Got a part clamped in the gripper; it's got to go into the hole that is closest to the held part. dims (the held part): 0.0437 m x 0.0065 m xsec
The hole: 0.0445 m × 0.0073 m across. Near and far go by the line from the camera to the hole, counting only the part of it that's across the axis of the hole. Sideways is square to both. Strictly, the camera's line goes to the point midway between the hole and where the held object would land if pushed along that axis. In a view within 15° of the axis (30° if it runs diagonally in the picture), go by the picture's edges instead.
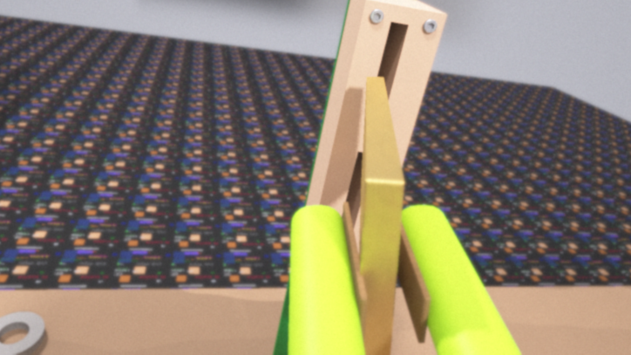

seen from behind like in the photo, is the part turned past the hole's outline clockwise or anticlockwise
anticlockwise
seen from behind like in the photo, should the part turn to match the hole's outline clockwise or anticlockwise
clockwise
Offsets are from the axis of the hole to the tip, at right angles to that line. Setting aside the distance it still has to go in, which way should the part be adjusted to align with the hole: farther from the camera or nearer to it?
Nearer
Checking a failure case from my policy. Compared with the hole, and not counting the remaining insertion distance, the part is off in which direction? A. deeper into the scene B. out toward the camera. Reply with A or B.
A
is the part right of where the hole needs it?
no
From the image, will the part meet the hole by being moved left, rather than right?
No
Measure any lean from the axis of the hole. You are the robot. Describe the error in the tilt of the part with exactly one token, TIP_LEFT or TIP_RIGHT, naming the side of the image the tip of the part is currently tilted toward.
TIP_RIGHT
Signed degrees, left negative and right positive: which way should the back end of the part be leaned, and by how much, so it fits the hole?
+4.4°
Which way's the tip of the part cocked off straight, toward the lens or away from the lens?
Away
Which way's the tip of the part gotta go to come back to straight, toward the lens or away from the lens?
Toward
